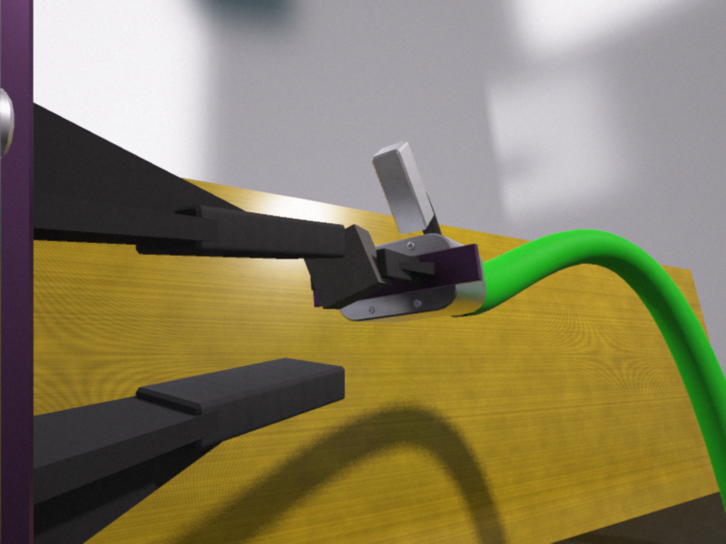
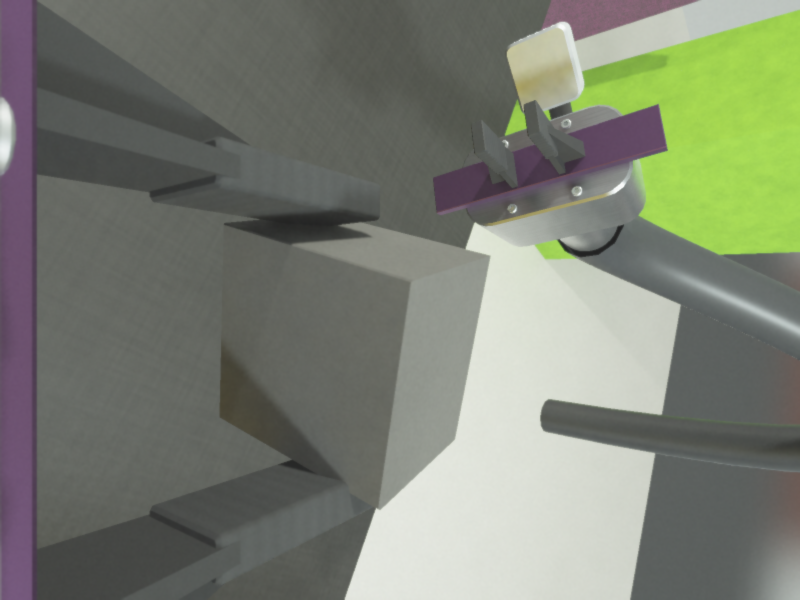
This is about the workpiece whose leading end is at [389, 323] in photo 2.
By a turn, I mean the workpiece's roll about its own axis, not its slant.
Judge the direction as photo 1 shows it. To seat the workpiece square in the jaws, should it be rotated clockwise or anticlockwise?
clockwise

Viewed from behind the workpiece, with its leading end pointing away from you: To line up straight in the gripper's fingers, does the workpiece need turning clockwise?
no

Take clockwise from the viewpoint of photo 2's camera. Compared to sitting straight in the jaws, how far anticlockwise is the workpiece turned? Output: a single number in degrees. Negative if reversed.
-16

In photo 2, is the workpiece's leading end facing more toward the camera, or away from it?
away
